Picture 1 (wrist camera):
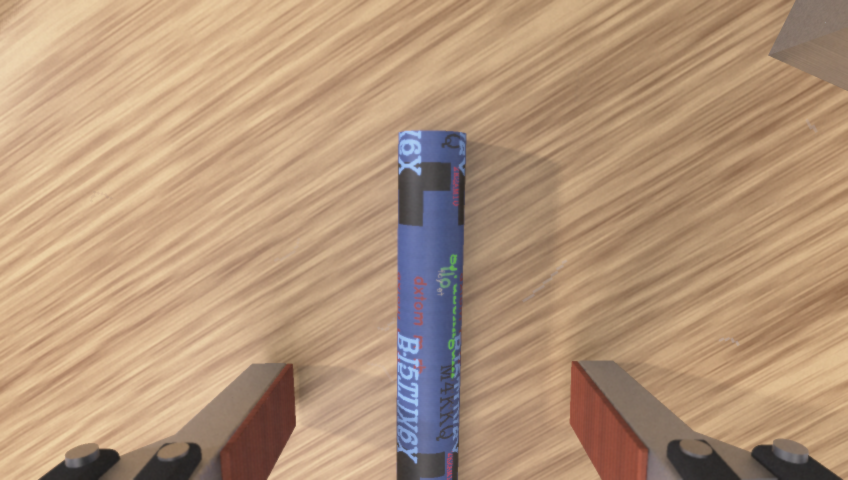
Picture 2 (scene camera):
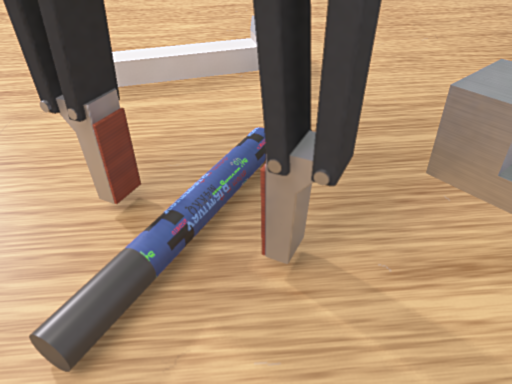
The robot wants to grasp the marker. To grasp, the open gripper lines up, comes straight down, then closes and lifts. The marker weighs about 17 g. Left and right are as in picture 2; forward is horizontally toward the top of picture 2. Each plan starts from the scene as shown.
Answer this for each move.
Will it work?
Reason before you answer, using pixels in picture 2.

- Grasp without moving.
Open fingertips: [129, 194] and [270, 241]
Their height above the table: 6 mm
Way in: clear.
The fingers overlap it by 10 mm from their tips.
Width at the pads: 15 mm
Once gripped, the pads press on it head-on.
Weight: about 17 g
Center of mass: [185, 217], 5 mm horizontally from the middle of where it's gripped
The pads can hold that.
Answer: Yes

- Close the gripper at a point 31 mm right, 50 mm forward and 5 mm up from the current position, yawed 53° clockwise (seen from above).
Open fingertips: [253, 113] and [282, 183]
Their height above the table: 11 mm
Way in: clear.
The fingers overlap it by 5 mm from their tips.
They meet a corner or a slope.
That's too steep for friction to hold.
Answer: No

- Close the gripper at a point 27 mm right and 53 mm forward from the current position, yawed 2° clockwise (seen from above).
Open fingertips: [201, 135] and [319, 167]
Their height above the table: 5 mm
Way in: clear.
The fingers overlap it by 11 mm from their tips.
Width at the pads: 15 mm
Once gripped, the pads press on it head-on.
Weight: about 17 g
Center of mass: [185, 217], 65 mm horizontally from the middle of where it's gripped
The pads can hold that.
Answer: Yes

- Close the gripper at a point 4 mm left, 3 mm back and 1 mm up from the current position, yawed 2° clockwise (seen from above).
Open fingertips: [121, 196] and [259, 247]
Their height above the table: 7 mm
Way in: clear.
The fingers overlap it by 9 mm from their tips.
Width at the pads: 15 mm
Once gripped, the pads press on it head-on.
Weight: about 17 g
Center of mass: [185, 217], 0 mm horizontally from the middle of where it's gripped
The pads can hold that.
Answer: Yes

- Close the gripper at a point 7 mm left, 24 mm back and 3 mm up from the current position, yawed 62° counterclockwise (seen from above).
Open fingertips: [73, 294] and [246, 214]
Their height above the table: 9 mm
Way in: a finger hits the marker at [73, 299].
Answer: No
